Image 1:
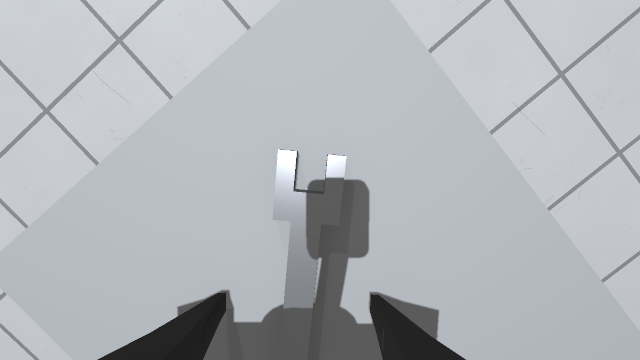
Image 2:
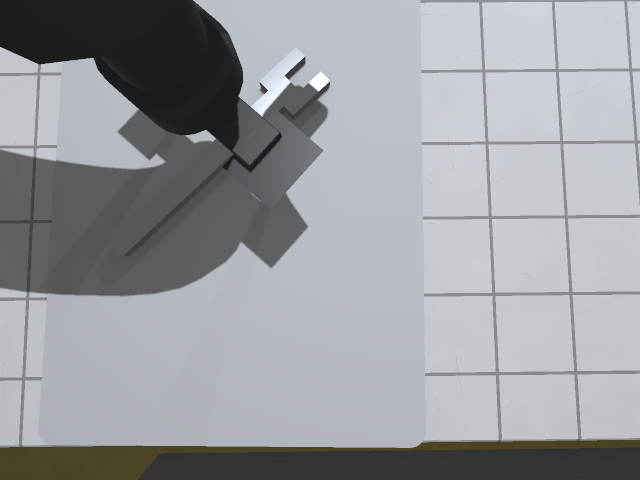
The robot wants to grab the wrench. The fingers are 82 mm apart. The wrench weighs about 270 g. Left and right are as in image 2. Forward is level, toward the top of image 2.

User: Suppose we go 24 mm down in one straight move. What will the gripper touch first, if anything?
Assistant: The table
